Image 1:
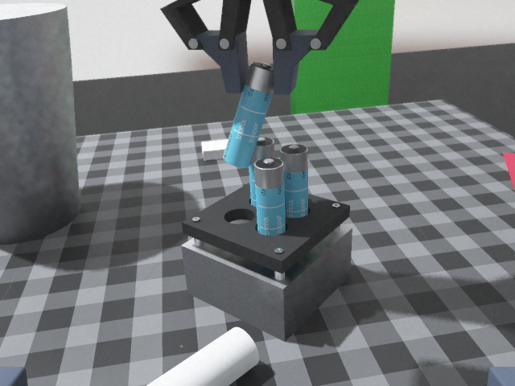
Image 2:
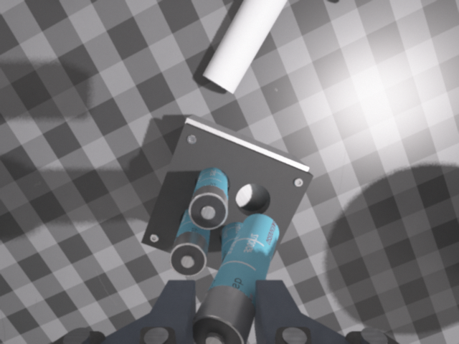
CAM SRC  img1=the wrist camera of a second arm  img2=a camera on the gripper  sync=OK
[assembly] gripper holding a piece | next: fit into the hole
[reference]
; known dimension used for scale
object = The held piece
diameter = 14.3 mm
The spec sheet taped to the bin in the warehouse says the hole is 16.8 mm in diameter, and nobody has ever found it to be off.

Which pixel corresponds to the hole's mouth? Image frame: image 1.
(239, 216)

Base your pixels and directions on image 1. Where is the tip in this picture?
(236, 161)

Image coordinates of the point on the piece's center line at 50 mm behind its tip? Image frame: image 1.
(265, 66)

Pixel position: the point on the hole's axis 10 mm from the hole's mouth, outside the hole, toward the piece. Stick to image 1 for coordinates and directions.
(238, 199)

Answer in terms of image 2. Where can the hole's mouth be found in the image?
(253, 200)

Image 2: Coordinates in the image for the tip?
(260, 229)

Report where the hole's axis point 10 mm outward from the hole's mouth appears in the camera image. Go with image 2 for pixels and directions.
(255, 207)

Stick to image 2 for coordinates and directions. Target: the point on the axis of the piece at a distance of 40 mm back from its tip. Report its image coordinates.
(228, 308)

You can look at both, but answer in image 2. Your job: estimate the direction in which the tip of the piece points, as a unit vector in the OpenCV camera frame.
[0.32, -0.37, 0.87]

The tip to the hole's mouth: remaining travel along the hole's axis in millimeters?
31.0 mm

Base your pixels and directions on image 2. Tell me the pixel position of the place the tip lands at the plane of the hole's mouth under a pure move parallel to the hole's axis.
(253, 202)

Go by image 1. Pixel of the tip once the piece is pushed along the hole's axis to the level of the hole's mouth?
(240, 214)

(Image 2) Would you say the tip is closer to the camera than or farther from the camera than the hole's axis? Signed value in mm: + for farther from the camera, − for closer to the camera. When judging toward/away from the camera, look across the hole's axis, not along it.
1.2

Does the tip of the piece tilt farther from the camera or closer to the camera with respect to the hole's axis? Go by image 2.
closer

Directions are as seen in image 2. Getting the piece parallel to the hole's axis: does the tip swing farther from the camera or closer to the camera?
farther
